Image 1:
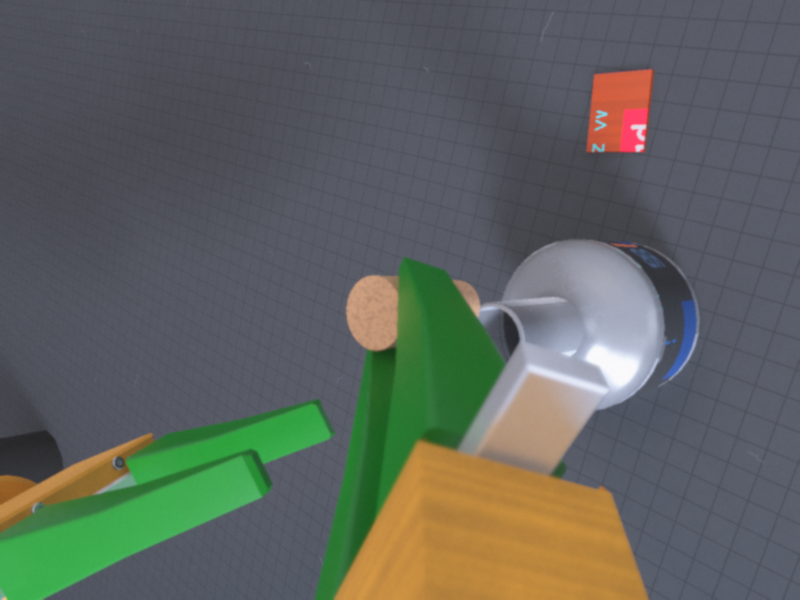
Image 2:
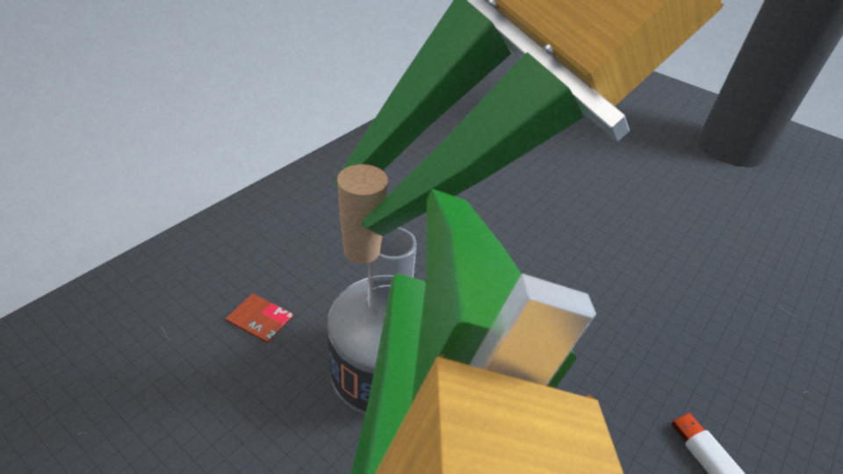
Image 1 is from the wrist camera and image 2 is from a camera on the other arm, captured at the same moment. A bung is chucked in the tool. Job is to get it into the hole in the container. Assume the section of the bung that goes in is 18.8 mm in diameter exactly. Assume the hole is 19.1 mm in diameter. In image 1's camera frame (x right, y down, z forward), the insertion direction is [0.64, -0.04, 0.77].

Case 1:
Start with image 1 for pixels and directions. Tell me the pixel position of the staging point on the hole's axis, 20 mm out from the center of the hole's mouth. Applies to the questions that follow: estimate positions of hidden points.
(453, 344)
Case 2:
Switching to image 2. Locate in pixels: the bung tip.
(361, 251)
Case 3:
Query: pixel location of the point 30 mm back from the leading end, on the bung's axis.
(362, 198)
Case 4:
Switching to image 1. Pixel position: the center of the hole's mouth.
(491, 338)
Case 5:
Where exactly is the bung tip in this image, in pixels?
(458, 305)
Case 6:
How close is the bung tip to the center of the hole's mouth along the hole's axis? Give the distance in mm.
0.2 mm
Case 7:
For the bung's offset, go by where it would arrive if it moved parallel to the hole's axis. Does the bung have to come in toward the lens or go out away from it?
in
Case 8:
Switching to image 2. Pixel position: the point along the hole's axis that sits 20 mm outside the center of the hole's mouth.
(394, 208)
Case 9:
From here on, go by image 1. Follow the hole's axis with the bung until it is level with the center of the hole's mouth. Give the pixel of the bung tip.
(458, 305)
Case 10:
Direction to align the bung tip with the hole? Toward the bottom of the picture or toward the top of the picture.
Down
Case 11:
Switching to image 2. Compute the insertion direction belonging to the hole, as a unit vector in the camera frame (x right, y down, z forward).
[-0.08, 0.73, 0.68]
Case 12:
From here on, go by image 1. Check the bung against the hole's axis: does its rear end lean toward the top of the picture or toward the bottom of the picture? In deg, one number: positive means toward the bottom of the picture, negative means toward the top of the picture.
0
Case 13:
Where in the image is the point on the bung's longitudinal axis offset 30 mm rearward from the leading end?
(397, 311)
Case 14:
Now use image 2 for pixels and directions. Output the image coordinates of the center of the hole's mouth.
(392, 241)
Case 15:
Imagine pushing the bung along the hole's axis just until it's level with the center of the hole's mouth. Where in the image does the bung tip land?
(361, 251)
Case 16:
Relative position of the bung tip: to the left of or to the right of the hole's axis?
Left
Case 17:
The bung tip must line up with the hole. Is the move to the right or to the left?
Right
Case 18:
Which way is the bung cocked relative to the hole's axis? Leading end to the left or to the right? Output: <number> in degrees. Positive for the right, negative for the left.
0
